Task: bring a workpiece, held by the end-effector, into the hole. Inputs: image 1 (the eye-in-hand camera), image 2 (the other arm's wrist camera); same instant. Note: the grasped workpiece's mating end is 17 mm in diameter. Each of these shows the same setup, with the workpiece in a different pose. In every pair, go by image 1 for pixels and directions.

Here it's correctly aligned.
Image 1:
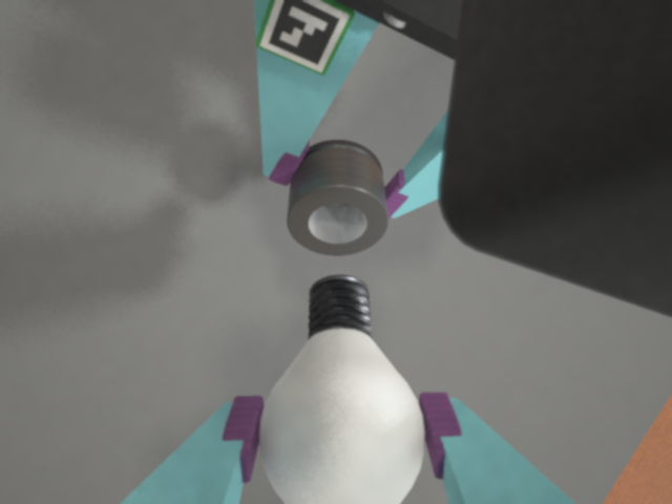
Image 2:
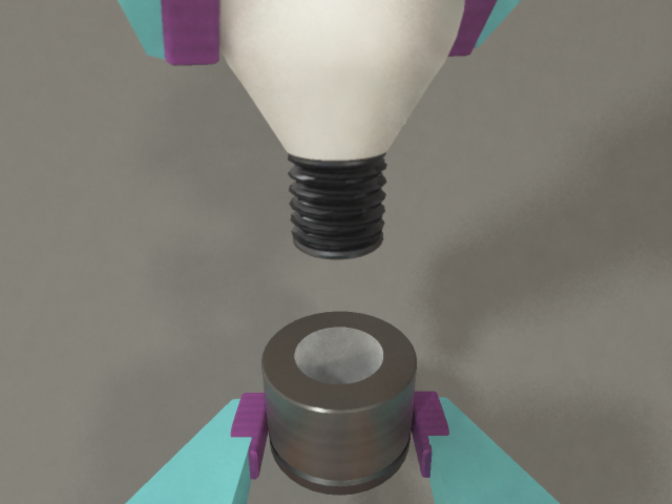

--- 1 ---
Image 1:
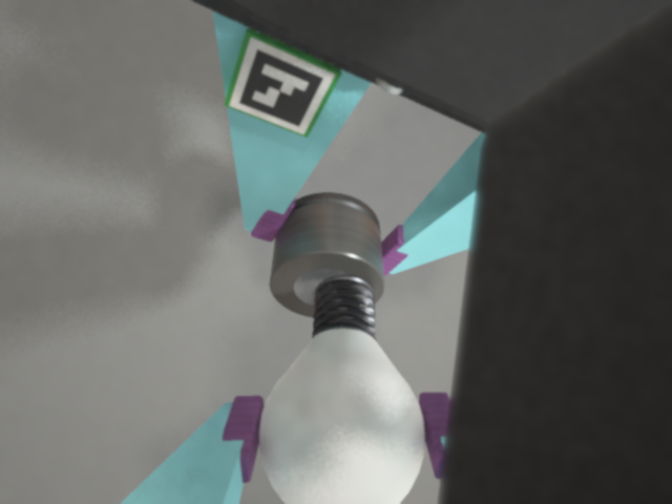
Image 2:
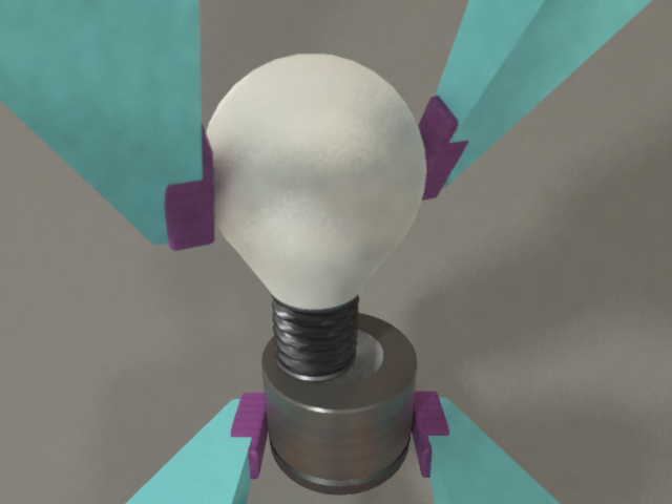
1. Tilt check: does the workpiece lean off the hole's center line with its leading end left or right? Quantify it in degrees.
1° right
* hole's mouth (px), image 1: (327, 289)
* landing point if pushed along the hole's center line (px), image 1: (344, 290)
